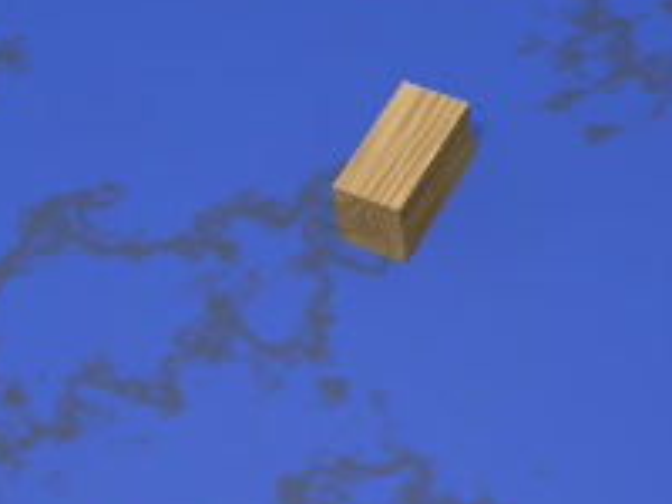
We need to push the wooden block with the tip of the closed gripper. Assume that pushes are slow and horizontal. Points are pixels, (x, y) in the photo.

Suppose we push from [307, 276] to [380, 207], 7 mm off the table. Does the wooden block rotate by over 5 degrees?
No
